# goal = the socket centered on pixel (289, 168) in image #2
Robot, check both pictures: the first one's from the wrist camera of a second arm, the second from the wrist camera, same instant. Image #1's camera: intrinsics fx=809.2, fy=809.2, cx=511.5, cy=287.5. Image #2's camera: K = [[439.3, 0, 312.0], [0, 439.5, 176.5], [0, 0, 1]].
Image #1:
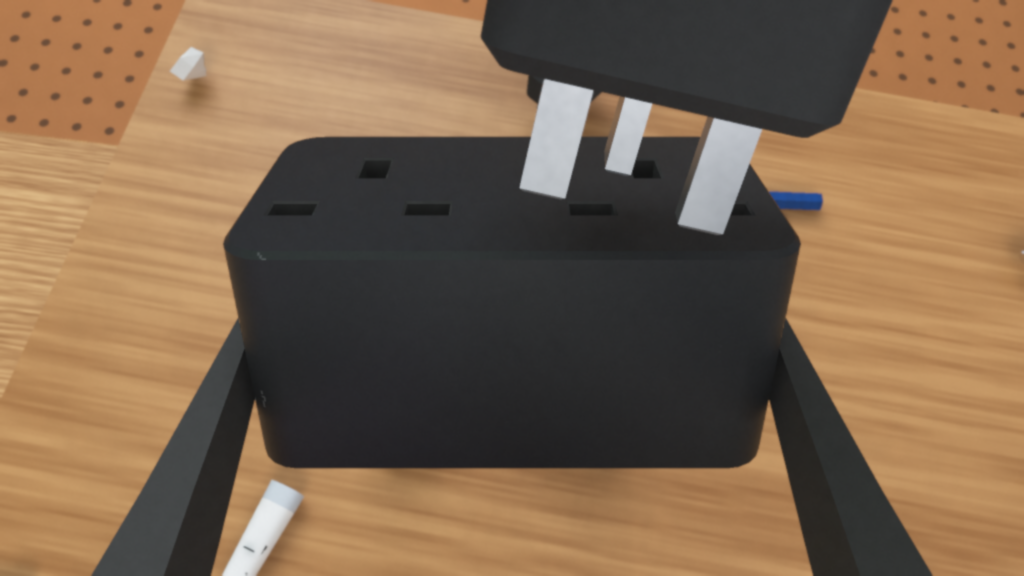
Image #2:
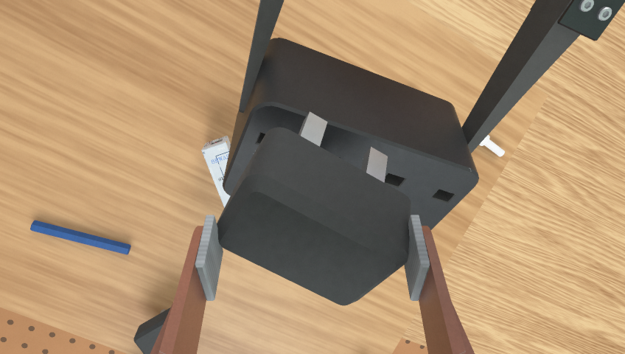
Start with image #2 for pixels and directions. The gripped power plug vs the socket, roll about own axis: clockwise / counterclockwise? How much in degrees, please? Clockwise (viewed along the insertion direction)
5 deg clockwise
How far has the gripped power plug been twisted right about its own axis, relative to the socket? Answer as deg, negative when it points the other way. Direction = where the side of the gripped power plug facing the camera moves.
+5
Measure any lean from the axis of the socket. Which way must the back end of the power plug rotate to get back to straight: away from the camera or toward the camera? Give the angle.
Away from the camera, 3°
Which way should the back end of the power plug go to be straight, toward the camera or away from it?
Away from the camera, by 3°.
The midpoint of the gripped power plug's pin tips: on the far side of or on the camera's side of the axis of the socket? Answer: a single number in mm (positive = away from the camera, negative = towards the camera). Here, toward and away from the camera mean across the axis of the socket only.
-14.0
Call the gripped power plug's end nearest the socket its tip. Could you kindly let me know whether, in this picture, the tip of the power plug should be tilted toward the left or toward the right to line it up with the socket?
The tip should be tilted toward the left.
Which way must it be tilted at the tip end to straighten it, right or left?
left
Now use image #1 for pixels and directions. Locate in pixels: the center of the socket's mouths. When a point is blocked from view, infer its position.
[650, 184]
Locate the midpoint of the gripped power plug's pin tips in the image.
[617, 183]
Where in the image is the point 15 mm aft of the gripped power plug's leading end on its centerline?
[646, 84]
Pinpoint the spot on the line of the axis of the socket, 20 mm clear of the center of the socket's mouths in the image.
[661, 68]
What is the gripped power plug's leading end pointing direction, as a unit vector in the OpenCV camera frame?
[-0.20, 0.85, 0.49]
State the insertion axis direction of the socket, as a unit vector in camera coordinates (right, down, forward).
[0.00, 0.86, 0.51]
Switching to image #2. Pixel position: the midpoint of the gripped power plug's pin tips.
[331, 156]
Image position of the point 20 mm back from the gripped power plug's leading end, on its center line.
[319, 199]
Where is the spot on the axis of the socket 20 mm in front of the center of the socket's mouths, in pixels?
[286, 211]
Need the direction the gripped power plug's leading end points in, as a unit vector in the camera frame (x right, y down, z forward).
[0.20, -0.65, 0.73]
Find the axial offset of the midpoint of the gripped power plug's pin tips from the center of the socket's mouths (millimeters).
8.2
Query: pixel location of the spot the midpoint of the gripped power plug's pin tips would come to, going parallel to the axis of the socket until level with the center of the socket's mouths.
[331, 140]
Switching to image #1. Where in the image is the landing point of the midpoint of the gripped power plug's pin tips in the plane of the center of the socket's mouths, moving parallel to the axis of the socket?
[614, 232]
